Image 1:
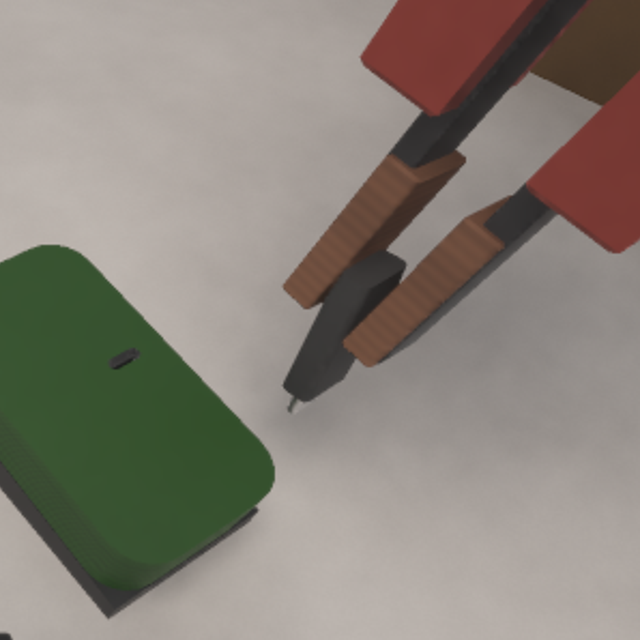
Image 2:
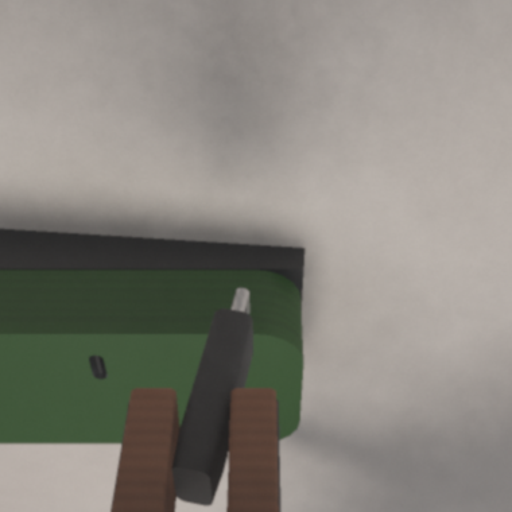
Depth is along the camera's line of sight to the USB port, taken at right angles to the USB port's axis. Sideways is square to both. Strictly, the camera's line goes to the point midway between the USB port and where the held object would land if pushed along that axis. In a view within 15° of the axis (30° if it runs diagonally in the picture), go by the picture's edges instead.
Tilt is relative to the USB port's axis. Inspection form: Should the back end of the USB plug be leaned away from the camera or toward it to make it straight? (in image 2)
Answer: The back end should be leaned 3° toward the camera.
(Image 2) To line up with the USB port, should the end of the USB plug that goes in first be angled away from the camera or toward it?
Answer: away
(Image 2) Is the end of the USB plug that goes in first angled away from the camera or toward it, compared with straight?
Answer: toward
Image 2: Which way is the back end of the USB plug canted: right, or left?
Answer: It's canted left.
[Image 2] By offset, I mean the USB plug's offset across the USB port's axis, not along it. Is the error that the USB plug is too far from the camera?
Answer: No
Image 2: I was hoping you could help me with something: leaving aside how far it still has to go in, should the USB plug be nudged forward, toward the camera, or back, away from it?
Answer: back
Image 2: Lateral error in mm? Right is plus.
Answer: 27.2 mm
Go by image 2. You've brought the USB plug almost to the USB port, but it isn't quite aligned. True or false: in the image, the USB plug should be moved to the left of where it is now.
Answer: True
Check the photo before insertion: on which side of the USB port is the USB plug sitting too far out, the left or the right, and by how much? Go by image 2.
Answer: The right, 27.2 mm
